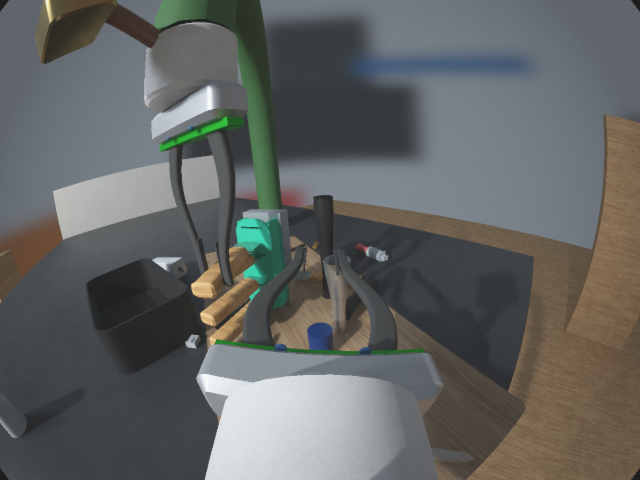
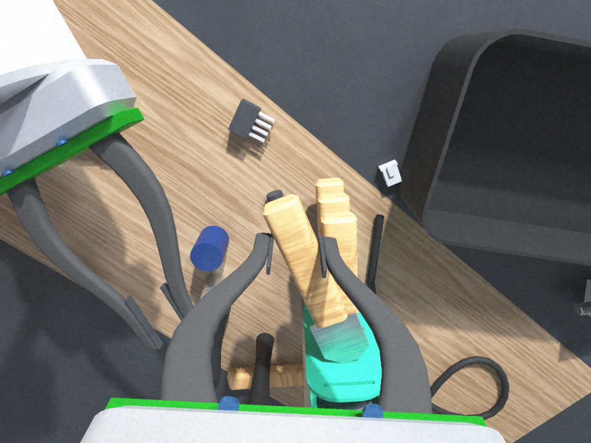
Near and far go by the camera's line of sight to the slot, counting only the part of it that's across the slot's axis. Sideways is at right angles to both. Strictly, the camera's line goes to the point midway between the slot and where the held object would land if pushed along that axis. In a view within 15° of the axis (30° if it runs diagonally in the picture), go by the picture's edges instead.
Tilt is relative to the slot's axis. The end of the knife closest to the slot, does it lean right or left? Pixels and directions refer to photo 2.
It leans right.

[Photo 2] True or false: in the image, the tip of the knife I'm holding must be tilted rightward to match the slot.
False

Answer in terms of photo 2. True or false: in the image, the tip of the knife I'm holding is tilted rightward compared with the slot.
True

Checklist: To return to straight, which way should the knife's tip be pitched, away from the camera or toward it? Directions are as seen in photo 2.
The tip should be pitched 2.4° toward the camera.

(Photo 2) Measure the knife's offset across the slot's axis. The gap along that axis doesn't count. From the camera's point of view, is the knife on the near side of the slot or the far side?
The far side.

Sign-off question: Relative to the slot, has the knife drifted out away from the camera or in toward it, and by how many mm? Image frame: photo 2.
Out away from the camera, 15.7 mm

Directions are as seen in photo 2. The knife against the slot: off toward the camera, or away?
away

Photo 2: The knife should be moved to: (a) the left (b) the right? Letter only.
a
